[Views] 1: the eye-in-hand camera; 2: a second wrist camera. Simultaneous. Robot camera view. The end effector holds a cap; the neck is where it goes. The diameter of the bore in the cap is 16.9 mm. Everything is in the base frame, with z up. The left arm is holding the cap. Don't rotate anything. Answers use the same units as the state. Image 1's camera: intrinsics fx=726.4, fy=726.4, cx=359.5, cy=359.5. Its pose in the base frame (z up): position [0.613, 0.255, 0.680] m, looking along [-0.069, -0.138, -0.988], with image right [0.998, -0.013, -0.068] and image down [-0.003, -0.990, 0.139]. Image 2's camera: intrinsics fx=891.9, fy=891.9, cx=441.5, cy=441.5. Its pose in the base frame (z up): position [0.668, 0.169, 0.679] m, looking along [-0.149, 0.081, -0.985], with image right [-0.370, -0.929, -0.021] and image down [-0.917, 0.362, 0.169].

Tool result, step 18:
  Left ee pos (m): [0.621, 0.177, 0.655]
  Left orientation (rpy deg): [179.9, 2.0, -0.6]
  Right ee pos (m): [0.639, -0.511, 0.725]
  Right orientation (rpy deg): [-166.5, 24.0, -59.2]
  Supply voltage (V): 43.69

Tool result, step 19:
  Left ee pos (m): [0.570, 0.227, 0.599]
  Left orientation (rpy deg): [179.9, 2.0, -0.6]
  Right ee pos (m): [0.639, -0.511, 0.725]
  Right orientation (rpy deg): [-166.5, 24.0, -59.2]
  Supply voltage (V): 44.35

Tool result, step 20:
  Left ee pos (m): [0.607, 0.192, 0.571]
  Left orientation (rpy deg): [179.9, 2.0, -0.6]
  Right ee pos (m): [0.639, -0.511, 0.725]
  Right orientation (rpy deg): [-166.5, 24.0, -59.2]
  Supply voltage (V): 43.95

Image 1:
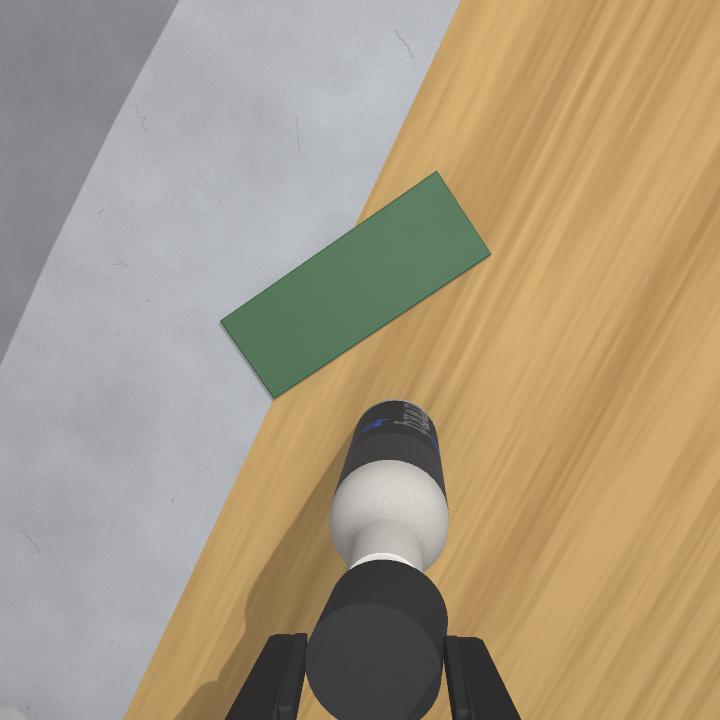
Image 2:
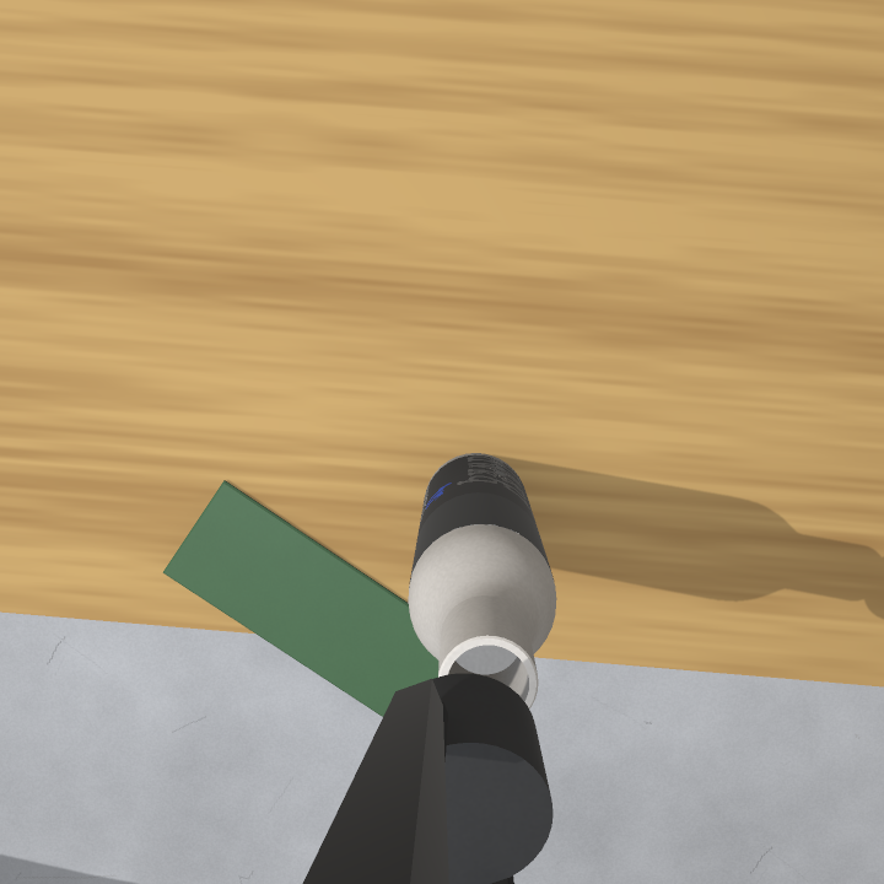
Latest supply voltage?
43.95 V
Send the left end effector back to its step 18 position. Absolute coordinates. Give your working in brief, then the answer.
Now at [0.607, 0.192, 0.571]
Move by [0.014, -0.015, 0.084]
x: 0.607 + 0.014 = 0.621
y: 0.192 - 0.015 = 0.177
z: 0.571 + 0.084 = 0.655
=> [0.621, 0.177, 0.655]
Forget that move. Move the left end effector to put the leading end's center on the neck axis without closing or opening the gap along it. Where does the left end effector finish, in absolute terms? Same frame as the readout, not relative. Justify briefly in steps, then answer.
Now at [0.607, 0.192, 0.571]
Move by [-0.001, -0.004, 0.000]
x: 0.607 - 0.001 = 0.606
y: 0.192 - 0.004 = 0.188
z: 0.571 + 0.000 = 0.571
=> [0.606, 0.188, 0.571]
